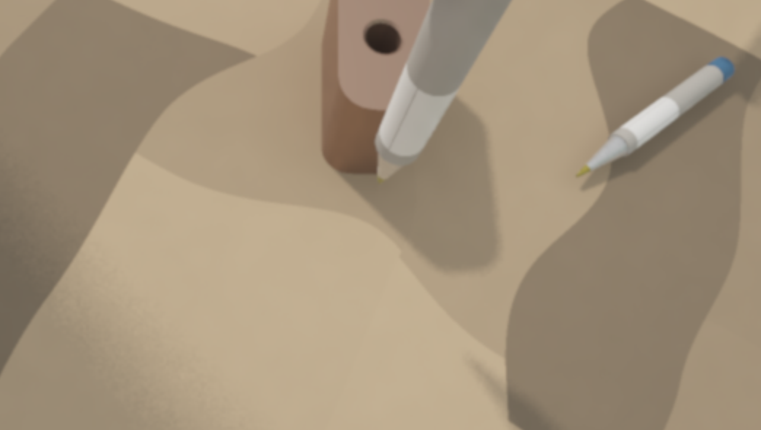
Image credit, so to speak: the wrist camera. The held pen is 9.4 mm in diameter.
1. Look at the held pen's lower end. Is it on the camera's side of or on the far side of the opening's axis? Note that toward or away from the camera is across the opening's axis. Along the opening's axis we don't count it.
camera's side
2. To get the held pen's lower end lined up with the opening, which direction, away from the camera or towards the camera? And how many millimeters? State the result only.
42 mm away
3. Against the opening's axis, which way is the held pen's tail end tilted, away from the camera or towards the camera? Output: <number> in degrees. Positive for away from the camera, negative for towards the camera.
-1
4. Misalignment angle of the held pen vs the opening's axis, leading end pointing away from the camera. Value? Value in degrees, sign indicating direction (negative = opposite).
1
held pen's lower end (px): (379, 181)
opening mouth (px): (384, 36)
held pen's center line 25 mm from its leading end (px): (401, 138)
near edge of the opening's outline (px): (378, 50)
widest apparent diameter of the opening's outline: 37 px
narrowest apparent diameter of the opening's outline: 30 px
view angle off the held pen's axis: 22°
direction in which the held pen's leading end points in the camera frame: [-0.24, 0.39, 0.89]
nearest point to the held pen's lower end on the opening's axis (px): (386, 28)
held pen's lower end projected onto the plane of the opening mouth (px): (376, 187)
